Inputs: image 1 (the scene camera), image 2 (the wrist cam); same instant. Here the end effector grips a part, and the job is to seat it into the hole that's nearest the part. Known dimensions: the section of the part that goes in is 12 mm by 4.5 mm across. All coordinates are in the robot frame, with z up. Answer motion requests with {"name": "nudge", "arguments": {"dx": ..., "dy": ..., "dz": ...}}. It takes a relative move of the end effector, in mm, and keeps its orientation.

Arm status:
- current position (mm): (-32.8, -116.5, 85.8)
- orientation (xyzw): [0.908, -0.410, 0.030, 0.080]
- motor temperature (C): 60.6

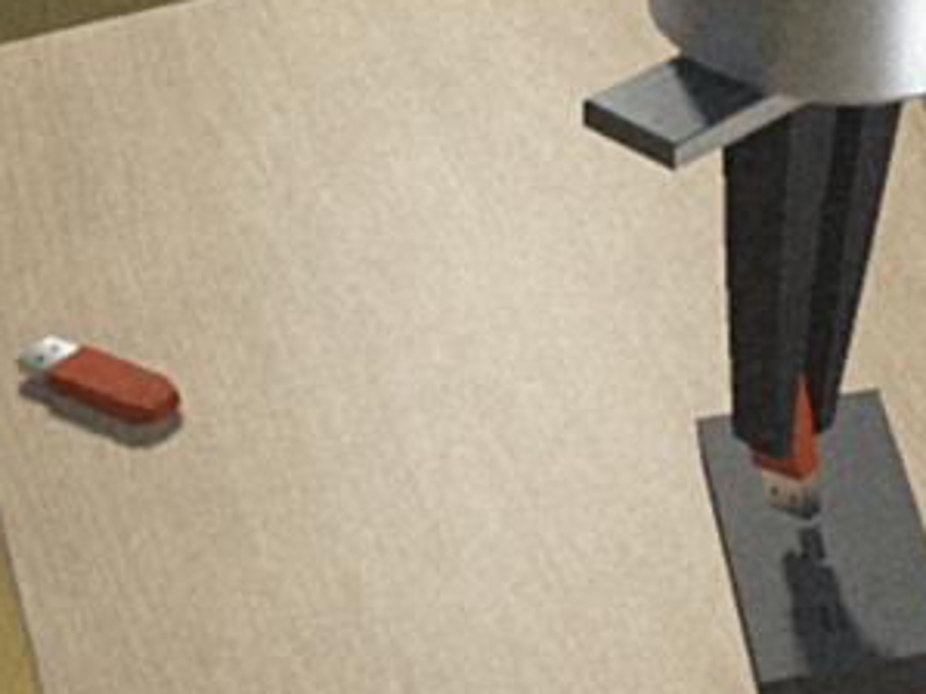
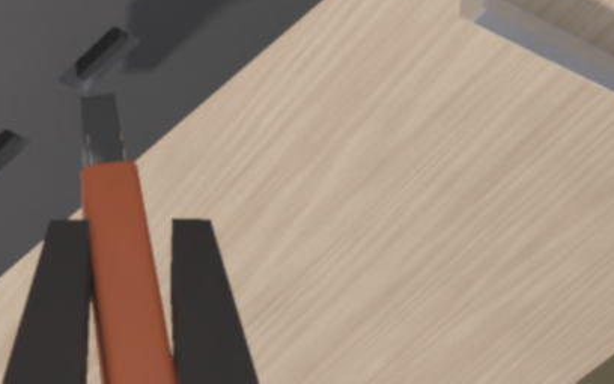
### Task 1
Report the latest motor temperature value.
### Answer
60.6 C
